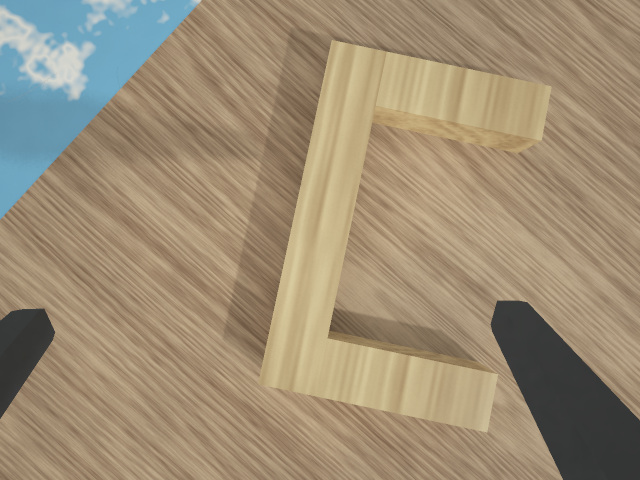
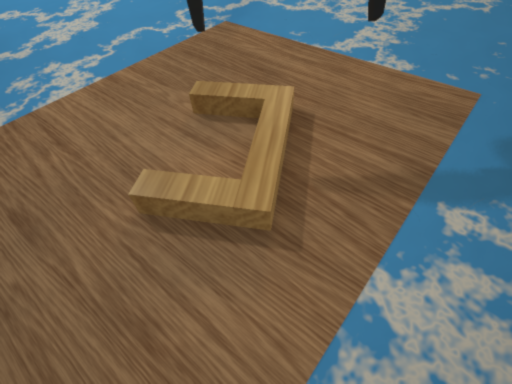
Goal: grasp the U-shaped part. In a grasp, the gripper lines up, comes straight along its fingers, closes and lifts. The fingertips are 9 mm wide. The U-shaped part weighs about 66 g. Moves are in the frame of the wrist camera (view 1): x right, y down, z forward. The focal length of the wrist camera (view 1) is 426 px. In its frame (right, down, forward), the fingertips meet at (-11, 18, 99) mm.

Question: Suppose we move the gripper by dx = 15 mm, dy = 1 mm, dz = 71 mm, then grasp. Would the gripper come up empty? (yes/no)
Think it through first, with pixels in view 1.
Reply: Open fingertips: (201, 289) and (458, 285)
Their height above the table: 8 mm
Way in: clear.
The fingers overlap it by 16 mm from their tips.
Width at the pads: 23 mm
Once gripped, the pads press on it about 5° from head-on.
Weight: about 66 g
Center of mass: (375, 228)
The pads can hold that.
Answer: no
